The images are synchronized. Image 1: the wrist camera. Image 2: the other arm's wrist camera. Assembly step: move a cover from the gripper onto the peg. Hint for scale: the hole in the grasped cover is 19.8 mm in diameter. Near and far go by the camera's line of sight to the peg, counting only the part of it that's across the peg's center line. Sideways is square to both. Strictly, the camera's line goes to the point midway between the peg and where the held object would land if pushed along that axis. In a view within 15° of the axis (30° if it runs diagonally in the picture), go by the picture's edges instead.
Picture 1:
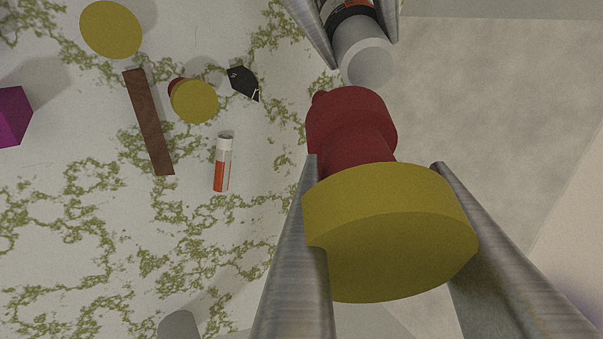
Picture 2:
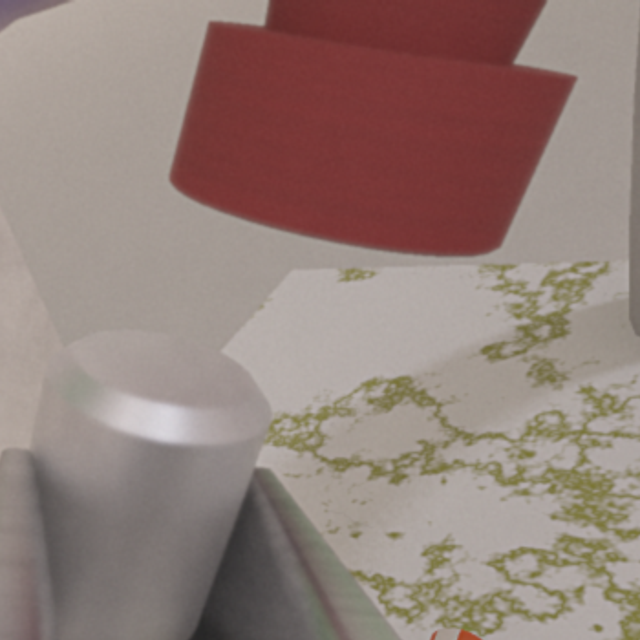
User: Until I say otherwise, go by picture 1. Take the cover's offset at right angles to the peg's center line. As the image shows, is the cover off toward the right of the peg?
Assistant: No
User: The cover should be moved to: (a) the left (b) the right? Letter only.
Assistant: b
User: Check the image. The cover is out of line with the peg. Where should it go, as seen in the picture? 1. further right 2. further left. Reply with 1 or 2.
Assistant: 1
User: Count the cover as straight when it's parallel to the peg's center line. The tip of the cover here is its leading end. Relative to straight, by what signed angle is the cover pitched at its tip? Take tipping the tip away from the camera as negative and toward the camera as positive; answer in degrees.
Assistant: +2°
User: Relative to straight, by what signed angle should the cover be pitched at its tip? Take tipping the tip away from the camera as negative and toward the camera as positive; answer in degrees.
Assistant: -2°
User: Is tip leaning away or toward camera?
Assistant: toward
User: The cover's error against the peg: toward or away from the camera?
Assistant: Away
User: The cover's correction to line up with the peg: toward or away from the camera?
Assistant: Toward
